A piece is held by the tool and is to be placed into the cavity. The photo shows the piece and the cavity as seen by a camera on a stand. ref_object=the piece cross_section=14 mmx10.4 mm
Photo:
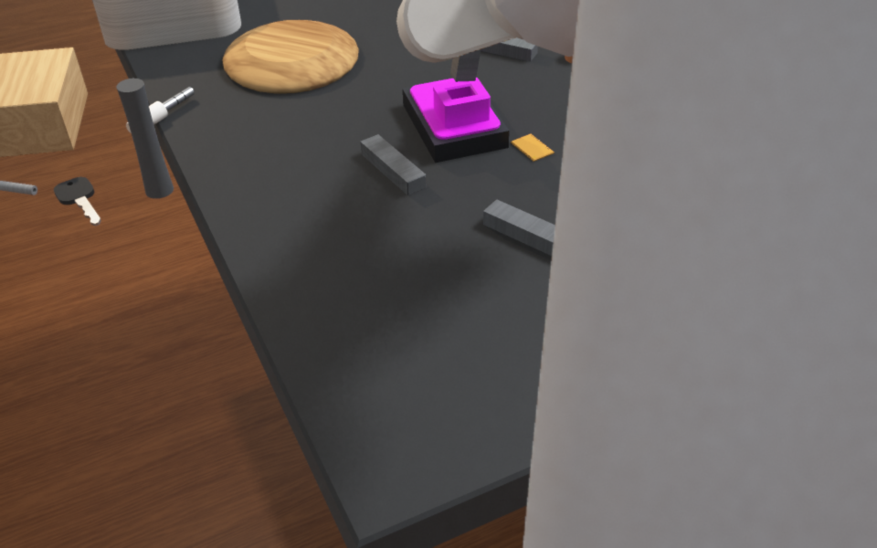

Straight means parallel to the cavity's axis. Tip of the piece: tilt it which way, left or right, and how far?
8.5° to the right
